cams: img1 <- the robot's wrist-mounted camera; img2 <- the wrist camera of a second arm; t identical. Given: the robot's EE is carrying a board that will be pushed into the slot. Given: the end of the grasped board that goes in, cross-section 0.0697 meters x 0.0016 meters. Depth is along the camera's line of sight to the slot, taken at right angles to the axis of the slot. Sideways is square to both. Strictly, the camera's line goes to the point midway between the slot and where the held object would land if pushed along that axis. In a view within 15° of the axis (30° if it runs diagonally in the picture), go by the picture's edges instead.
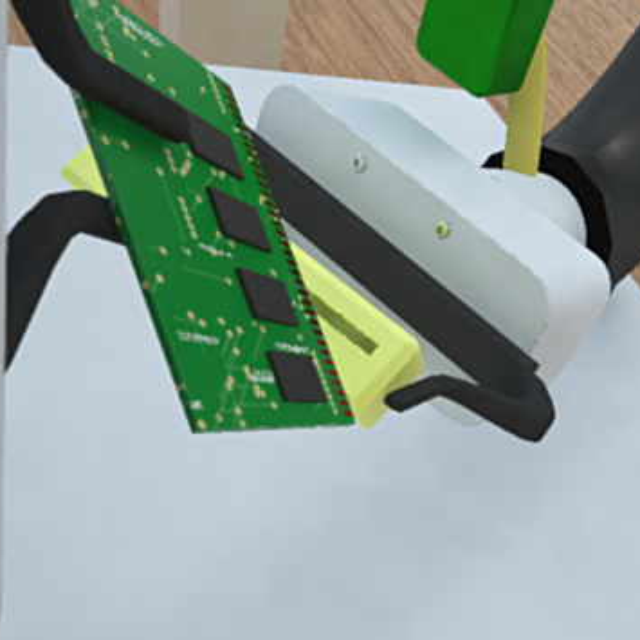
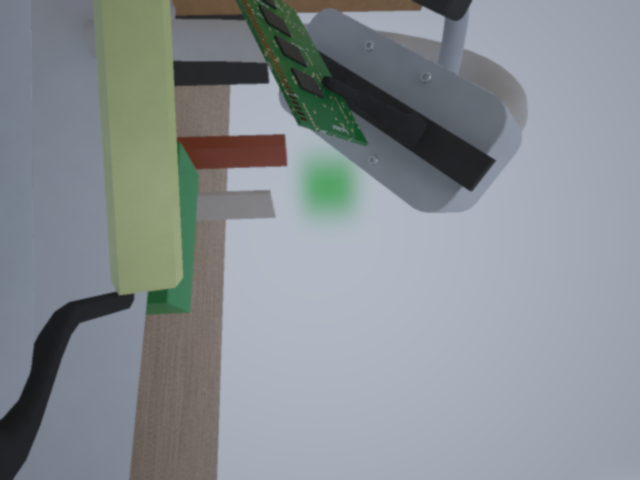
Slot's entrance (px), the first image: [258, 258]
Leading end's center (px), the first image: [289, 253]
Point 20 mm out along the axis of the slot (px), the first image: [226, 210]
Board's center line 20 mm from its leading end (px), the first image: [221, 225]
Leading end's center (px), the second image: [254, 33]
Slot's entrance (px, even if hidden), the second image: [168, 87]
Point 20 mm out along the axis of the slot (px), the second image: [236, 97]
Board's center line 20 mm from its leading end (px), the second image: [293, 55]
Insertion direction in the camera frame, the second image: [-0.83, 0.06, -0.55]
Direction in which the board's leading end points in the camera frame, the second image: [-0.57, 0.05, -0.82]
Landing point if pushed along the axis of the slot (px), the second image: [164, 11]
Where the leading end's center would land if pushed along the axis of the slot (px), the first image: [322, 312]
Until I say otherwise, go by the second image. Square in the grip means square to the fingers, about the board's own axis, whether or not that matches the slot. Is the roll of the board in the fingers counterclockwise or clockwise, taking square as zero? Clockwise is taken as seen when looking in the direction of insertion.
Counterclockwise
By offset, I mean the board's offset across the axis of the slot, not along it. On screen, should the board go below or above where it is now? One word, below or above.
below
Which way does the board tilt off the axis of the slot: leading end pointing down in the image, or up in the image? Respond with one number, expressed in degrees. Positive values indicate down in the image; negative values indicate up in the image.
-9
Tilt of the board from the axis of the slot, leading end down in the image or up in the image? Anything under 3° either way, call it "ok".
Up
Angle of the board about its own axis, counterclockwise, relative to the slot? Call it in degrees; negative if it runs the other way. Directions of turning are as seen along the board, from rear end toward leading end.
-31
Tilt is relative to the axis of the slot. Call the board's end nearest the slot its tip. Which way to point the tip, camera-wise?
Away from the camera.
